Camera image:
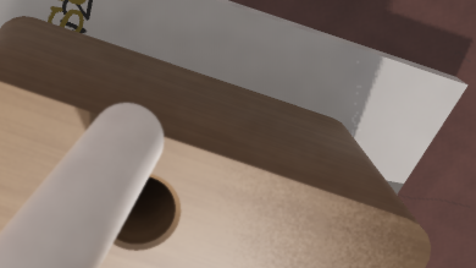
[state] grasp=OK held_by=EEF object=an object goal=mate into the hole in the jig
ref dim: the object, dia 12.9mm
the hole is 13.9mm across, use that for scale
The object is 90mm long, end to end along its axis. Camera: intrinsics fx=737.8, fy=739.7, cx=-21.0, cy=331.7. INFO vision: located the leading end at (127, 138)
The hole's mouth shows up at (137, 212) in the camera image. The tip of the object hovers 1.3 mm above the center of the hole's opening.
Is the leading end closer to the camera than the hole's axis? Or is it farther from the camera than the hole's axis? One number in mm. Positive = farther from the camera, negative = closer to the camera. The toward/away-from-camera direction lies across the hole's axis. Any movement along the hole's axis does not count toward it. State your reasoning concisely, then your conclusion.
Leading end at (127, 138), hole at (137, 212)
Gap along the axis ≈ 1.3 mm
Pushed straight in, it lands at (127, 135)
Its miss has a component of 77.0 px closer to the camera
Scale that way ≈ 5.24 px/mm
Offset = 77.0 / 5.24 = 14.7 mm
Final answer: -14.7
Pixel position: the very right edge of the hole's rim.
(175, 212)
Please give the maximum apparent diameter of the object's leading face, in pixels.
66 px
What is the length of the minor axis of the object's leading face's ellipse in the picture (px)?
64 px
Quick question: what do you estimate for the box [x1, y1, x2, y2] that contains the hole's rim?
[100, 177, 175, 246]
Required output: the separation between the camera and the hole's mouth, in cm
14.4 cm
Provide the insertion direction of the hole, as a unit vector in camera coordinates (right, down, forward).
[0.18, -0.53, 0.83]
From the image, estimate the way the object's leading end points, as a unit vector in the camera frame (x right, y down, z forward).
[0.37, -0.52, 0.77]
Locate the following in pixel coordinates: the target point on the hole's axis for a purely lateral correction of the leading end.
(137, 215)
